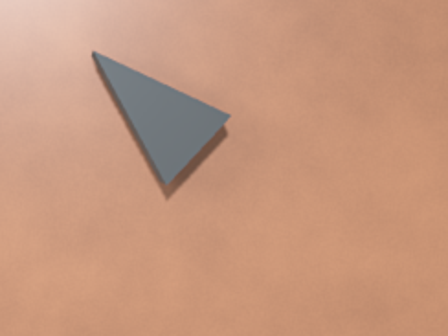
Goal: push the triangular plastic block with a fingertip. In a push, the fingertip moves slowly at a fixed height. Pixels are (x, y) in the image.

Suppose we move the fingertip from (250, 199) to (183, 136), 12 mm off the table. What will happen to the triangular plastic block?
It slides along with almost no turn.
